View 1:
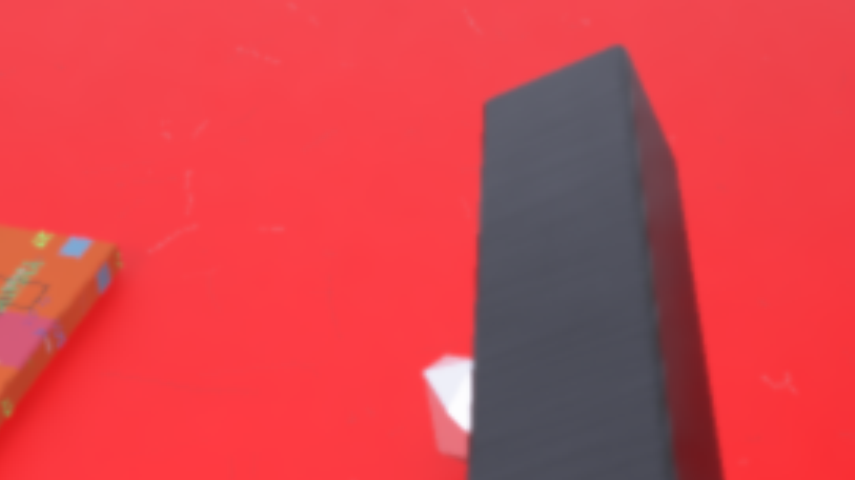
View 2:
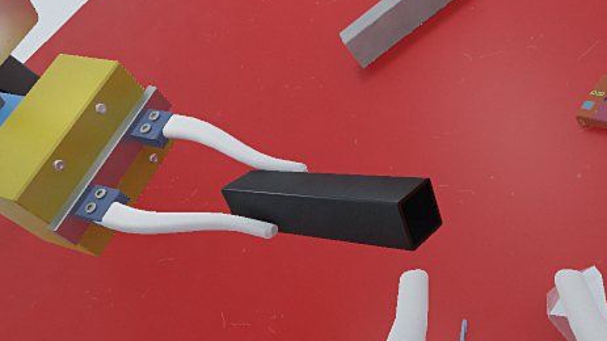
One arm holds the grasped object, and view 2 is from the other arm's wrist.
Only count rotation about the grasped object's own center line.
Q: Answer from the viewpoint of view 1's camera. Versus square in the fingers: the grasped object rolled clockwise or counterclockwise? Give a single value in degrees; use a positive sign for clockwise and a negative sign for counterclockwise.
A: -26
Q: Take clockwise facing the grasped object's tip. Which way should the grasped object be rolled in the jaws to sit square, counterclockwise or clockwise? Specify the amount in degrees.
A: 26° counterclockwise
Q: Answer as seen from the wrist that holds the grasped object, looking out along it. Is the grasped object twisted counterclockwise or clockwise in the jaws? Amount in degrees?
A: 26° counterclockwise
